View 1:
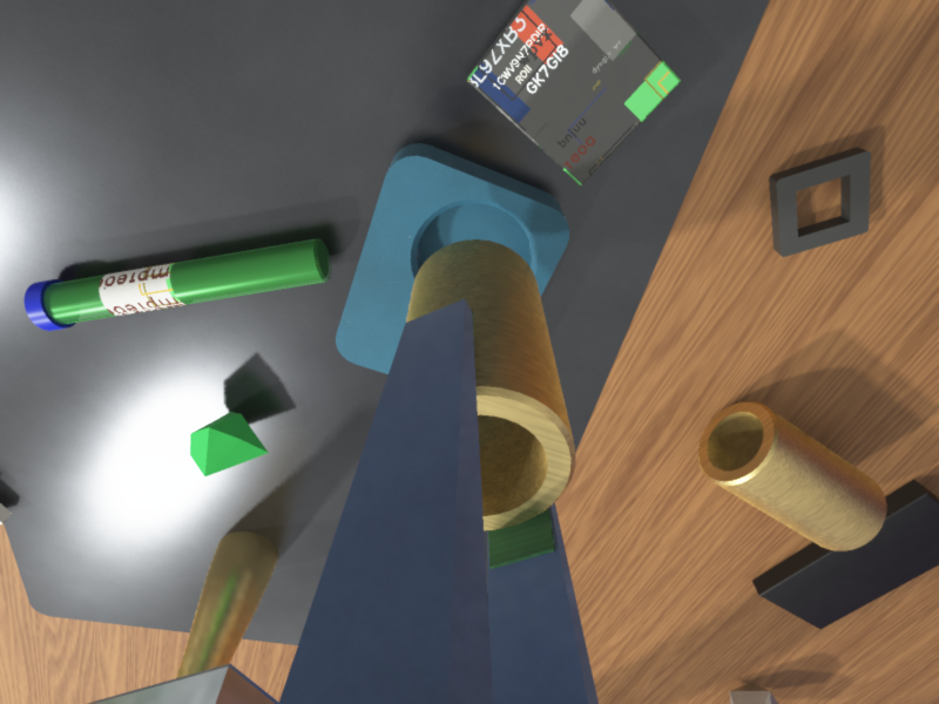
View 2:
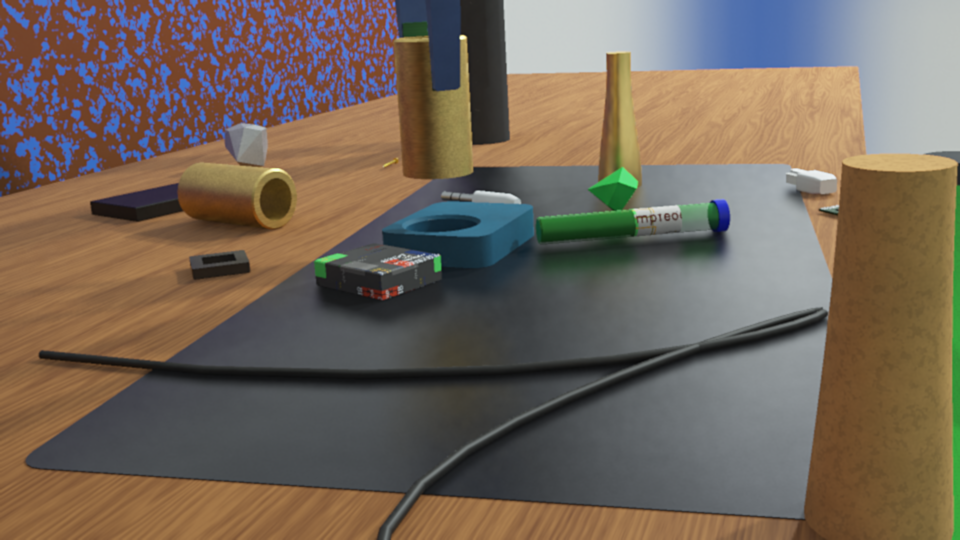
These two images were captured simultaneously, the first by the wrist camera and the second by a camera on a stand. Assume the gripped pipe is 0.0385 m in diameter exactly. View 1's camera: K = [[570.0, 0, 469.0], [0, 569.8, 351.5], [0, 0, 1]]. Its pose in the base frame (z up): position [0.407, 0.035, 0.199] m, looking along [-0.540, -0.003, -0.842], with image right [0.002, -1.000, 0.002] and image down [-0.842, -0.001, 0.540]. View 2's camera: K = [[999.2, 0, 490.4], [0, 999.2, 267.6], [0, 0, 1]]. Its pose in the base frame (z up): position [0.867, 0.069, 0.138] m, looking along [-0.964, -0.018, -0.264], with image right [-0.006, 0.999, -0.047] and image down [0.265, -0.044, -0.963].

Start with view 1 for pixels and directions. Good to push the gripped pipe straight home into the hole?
Yes. It's lined up and straight, so push it straight in.
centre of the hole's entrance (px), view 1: x=474, y=261
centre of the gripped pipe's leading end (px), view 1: x=475, y=299
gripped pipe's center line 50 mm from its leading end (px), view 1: x=477, y=399
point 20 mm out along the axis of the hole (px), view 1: x=474, y=287
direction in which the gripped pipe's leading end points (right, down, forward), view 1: [0.00, -0.54, 0.84]
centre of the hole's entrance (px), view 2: x=441, y=223
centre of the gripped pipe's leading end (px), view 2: x=438, y=172
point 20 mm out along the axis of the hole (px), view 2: x=439, y=187
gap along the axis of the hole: 28.2 mm
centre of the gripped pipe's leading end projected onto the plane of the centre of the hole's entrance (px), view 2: x=441, y=223
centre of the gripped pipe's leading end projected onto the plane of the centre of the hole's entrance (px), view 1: x=474, y=261
